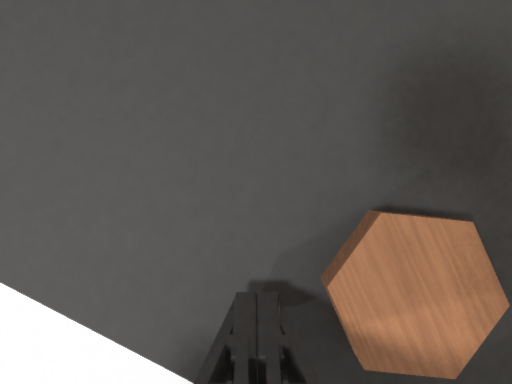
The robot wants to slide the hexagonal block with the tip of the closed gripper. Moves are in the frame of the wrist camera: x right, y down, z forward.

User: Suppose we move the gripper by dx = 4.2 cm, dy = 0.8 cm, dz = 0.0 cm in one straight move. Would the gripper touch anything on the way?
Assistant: Yes.

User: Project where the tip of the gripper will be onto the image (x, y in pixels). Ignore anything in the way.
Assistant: (382, 330)

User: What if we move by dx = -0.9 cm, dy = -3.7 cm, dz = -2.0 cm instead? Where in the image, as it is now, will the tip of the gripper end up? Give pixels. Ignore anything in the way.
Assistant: (225, 198)
